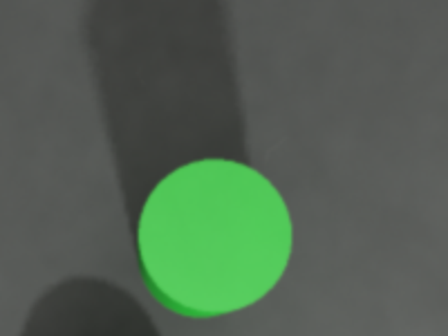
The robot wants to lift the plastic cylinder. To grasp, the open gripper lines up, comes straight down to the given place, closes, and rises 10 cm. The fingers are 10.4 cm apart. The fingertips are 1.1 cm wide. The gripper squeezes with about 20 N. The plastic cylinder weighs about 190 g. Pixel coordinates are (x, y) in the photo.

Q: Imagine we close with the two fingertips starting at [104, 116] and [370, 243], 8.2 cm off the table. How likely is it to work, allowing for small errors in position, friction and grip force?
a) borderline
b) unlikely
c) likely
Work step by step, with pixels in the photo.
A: Way in: clear.
The fingers overlap it by 2.2 cm from their tips.
They meet a corner or a slope.
That's too steep for friction to hold.
Answer: b
